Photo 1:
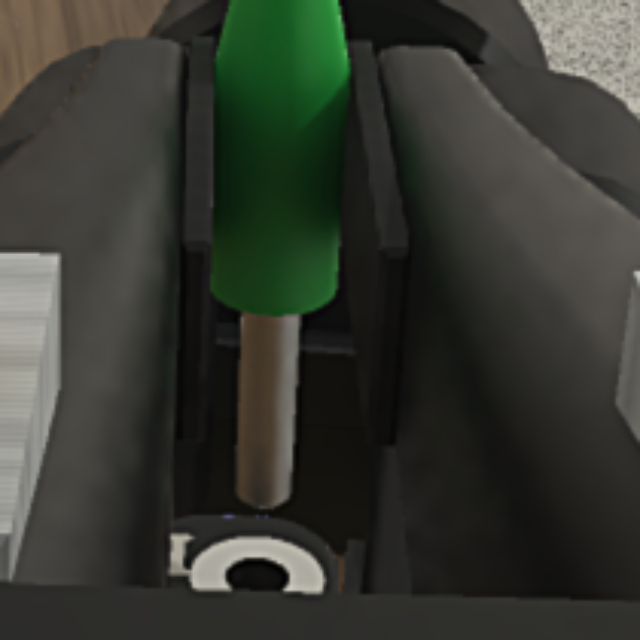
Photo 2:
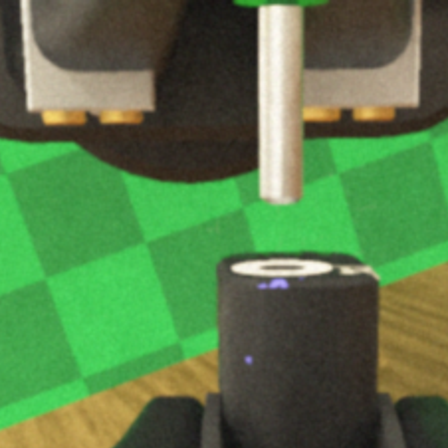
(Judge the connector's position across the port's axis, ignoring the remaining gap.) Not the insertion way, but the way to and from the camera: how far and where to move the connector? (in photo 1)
1.2 mm closer to the camera
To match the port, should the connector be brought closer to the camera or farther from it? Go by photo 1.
Closer
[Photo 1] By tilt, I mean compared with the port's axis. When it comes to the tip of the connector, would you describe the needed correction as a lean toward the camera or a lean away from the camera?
Toward
